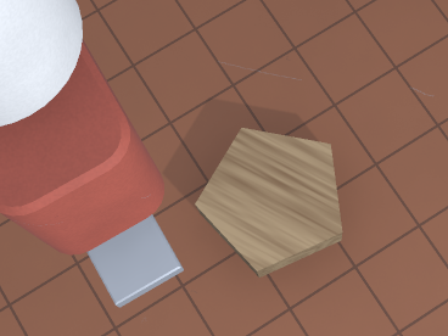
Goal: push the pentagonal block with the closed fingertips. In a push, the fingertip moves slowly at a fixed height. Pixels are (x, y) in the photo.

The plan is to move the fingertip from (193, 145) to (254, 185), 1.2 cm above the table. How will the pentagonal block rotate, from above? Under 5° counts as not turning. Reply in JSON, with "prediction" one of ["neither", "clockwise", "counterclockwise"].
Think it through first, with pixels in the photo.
In the photo, it goes mostly right.
The center of mass is at (274, 199).
The push's line passes through the center of mass.
Pushing right, through the center of mass, slides it with almost no turn.
Answer: {"prediction": "neither"}
